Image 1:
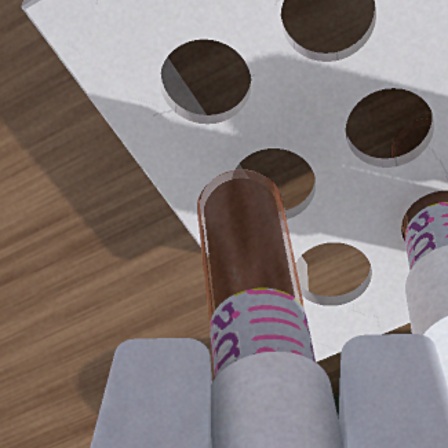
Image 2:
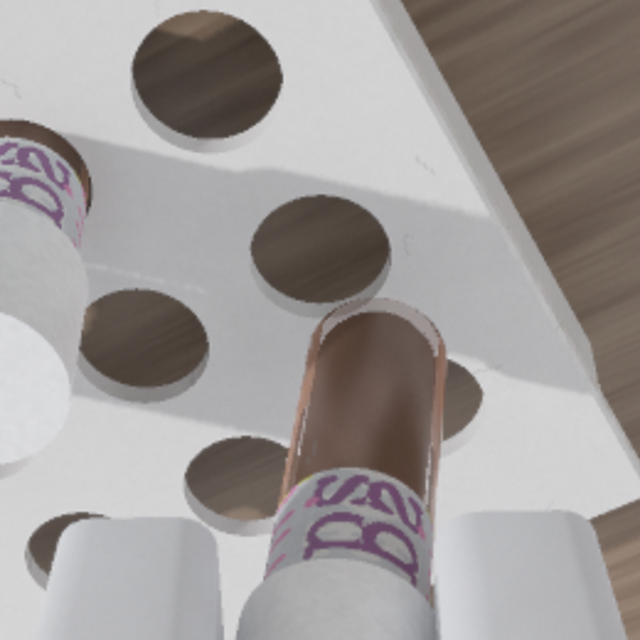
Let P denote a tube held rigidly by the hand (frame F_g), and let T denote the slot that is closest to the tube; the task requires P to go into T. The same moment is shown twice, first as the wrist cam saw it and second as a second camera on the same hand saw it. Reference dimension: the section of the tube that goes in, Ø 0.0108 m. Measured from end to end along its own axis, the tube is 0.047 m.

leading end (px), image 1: (239, 202)
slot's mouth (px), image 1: (273, 185)
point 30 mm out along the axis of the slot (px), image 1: (276, 329)
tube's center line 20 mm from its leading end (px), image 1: (255, 306)
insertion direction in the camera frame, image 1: [-0.01, -0.69, 0.72]
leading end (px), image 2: (378, 352)
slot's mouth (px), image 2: (320, 258)
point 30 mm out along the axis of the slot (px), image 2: (324, 495)
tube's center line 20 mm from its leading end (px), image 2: (357, 505)
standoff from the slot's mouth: 8.6 mm
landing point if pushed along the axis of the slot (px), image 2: (374, 291)
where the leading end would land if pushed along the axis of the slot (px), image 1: (240, 165)

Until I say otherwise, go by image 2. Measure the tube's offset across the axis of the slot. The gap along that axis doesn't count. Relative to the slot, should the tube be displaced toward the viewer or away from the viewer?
Toward the viewer

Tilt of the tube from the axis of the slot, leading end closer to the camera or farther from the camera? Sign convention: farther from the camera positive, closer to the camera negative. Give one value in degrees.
3.0

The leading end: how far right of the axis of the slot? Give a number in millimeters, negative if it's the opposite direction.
4.3

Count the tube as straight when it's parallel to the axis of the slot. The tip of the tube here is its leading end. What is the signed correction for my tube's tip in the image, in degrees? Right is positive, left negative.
-5.9°

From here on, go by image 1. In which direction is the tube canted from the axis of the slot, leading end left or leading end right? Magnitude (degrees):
6.0° left
